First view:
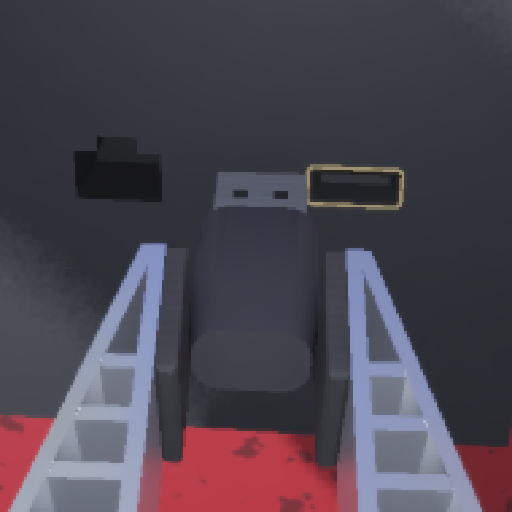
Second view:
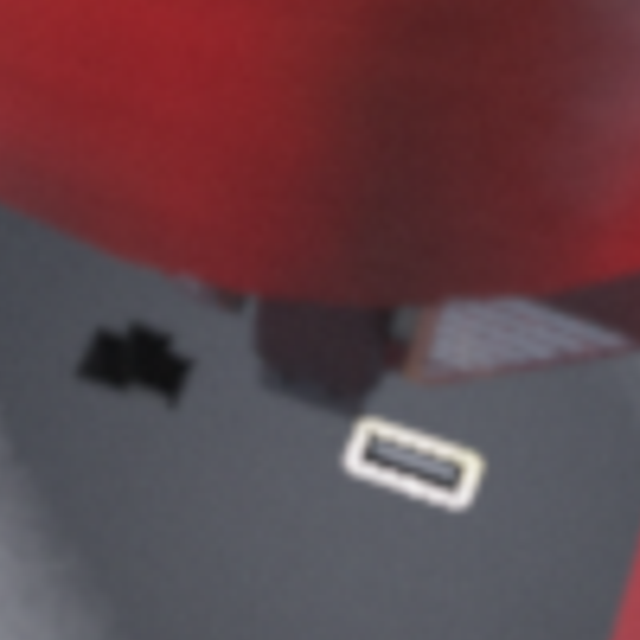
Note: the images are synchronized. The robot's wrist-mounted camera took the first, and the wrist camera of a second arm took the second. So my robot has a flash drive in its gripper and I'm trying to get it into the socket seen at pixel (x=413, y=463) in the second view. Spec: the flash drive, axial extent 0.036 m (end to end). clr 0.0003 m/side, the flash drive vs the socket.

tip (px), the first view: [261, 186]
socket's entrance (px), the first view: [354, 187]
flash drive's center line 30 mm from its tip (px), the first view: [253, 325]
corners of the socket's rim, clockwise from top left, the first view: [310, 168], [401, 172], [398, 206], [308, 201]
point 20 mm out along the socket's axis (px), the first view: [357, 249]
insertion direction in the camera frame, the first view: [0.10, -0.48, 0.87]
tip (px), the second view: [316, 388]
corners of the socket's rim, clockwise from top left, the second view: [367, 427], [472, 462], [459, 500], [353, 464]
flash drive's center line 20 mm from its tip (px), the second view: [328, 315]
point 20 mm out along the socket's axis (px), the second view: [438, 371]
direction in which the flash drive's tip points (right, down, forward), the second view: [0.04, 0.43, 0.90]
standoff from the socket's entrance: 5.7 mm
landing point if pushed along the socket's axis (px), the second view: [311, 413]
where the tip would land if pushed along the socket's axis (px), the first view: [264, 171]

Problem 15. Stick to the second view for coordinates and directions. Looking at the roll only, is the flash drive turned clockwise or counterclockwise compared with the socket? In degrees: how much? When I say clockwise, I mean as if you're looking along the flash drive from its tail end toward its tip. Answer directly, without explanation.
0°

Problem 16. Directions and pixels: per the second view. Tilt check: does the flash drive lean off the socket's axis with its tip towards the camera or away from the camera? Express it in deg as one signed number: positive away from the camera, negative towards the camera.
9

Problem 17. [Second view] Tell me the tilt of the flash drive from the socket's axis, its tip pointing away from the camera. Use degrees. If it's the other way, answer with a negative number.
9

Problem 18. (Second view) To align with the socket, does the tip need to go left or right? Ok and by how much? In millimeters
right, 12.3 mm

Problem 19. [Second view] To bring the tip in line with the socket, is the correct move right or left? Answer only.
right

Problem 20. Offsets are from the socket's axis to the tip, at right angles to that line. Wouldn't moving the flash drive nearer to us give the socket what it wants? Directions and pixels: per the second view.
Yes

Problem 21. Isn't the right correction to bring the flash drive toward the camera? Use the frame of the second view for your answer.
Yes

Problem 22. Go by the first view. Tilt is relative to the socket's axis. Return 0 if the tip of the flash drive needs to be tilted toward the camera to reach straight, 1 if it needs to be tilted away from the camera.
1

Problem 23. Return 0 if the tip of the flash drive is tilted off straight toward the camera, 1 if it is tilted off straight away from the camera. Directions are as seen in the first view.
0
